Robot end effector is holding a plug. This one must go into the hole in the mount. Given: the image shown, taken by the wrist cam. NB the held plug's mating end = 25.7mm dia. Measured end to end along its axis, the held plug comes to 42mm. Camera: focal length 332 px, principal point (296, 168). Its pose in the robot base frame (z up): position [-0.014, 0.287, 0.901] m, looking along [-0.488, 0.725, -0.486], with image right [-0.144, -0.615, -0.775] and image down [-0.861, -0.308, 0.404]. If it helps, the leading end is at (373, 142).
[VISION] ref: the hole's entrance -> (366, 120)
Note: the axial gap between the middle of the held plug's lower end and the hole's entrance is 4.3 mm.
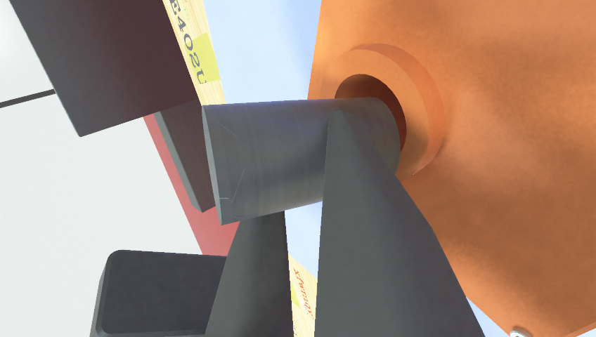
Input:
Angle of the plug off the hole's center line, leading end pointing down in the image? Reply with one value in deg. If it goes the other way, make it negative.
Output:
18
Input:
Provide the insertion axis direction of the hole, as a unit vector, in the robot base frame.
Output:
[0.00, 0.00, -1.00]
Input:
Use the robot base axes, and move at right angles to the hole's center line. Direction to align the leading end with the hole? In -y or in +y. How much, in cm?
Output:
0.60 cm +y
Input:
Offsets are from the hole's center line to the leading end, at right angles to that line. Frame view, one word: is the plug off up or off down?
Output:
down
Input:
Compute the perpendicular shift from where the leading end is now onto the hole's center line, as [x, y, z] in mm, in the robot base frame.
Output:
[3.2, 6.0, 0.0]
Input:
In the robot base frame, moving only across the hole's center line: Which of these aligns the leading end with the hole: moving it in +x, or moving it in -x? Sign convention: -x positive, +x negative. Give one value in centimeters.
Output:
-0.32
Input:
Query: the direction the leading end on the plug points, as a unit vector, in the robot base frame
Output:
[-0.15, -0.33, -0.93]
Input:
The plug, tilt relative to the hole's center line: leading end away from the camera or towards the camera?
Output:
Towards
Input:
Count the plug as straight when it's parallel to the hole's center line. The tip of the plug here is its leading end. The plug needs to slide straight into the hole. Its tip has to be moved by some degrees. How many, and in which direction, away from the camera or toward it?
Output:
11 degrees, away from the camera.
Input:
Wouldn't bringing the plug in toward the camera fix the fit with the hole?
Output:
No
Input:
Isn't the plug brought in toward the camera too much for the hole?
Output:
Yes
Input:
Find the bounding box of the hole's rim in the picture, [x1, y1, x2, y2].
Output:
[333, 74, 406, 163]
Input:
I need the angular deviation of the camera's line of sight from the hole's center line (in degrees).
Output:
47
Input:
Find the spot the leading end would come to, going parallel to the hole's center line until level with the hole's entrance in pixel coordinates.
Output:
(384, 136)
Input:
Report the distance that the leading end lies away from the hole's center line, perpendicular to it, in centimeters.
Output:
0.68
